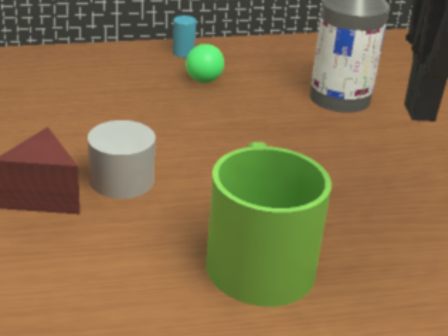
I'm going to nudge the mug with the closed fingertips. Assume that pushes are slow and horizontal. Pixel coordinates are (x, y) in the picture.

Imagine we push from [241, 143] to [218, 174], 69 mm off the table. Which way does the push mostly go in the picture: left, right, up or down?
down

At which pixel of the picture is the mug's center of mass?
[263, 225]

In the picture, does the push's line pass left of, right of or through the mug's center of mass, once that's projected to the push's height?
Left of it

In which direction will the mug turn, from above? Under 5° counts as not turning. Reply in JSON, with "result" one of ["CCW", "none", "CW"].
{"result": "CCW"}
